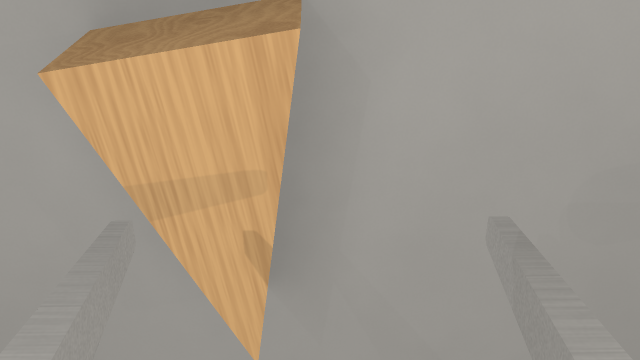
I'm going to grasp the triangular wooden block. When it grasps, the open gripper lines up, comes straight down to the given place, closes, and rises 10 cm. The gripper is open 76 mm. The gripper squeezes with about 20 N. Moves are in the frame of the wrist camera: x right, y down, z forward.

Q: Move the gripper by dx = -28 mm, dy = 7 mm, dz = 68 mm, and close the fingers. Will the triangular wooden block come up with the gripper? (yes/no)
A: yes
